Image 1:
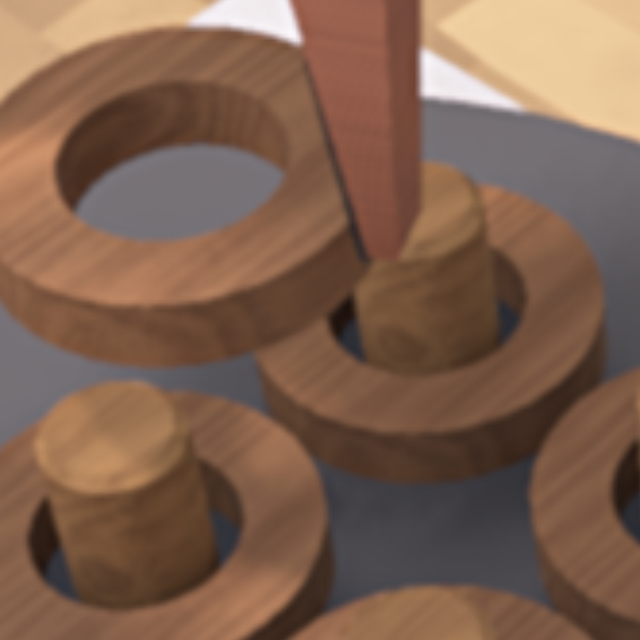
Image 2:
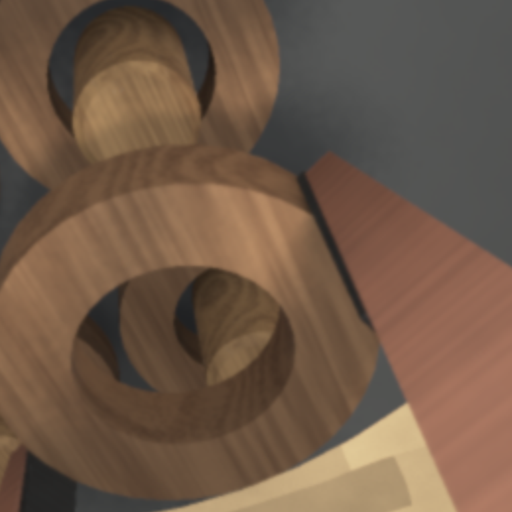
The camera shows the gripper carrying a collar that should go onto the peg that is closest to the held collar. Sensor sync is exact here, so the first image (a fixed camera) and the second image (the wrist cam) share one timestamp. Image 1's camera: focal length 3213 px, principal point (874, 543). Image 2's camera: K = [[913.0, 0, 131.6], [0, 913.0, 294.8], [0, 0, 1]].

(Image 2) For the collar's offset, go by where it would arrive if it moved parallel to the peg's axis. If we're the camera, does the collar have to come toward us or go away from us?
toward us

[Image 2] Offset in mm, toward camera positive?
-20.0 mm

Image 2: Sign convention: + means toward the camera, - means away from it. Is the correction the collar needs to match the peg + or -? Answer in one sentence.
The correction is +.

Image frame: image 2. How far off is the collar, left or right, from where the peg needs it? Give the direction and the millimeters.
2.1 mm right

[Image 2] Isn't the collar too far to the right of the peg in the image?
Yes
